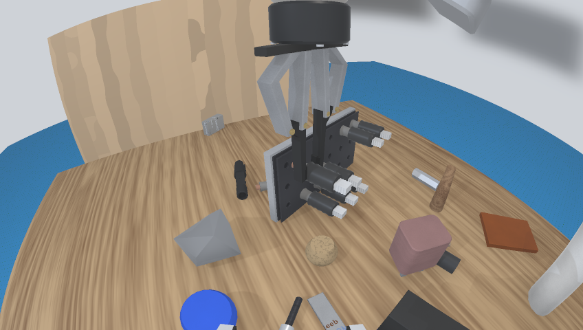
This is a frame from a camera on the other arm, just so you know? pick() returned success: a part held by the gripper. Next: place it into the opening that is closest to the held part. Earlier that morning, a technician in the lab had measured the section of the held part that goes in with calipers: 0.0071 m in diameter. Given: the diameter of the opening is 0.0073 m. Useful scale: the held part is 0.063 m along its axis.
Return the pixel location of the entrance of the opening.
(286, 165)

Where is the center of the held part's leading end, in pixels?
(293, 164)

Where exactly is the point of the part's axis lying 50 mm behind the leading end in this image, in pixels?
(336, 183)

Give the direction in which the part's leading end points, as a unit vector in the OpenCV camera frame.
[-0.75, -0.34, 0.56]

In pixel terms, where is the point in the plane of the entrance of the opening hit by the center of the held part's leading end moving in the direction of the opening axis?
(288, 161)

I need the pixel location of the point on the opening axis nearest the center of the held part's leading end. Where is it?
(291, 167)

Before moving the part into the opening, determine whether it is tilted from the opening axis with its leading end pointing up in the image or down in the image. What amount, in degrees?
0.0°

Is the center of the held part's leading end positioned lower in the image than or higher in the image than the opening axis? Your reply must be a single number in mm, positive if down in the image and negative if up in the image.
-4

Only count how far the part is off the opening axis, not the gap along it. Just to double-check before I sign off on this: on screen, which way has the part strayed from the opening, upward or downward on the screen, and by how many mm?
Upward, 4 mm
